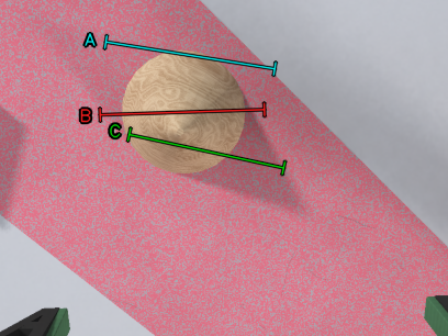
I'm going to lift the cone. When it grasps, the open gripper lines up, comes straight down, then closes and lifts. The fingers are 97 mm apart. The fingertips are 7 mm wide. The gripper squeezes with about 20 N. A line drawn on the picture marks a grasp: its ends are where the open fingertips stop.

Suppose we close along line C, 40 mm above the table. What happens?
A finger catches its edge, and pushes it aside.
